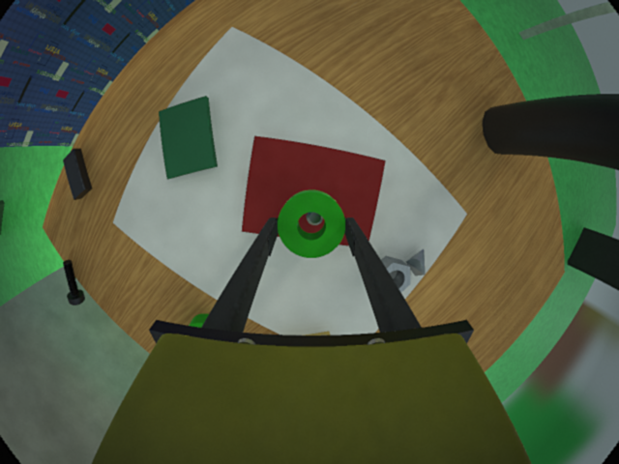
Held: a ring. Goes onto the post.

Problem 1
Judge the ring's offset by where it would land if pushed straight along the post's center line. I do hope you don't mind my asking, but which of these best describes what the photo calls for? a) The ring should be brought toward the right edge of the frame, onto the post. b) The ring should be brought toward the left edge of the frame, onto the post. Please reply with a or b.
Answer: a
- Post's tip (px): (315, 217)
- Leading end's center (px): (311, 220)
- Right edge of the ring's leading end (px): (342, 220)
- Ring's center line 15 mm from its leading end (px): (311, 224)
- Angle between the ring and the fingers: 7°
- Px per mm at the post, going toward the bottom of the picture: 1.2
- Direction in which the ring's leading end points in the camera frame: [0.00, -0.24, 0.97]
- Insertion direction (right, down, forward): [-0.11, -0.24, 0.96]
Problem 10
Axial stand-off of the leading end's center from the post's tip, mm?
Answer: Unclear when looking along the axis: probably 0 to 17 mm. A look from the side would settle it.
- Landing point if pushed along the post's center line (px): (310, 219)
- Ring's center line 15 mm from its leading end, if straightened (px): (313, 224)
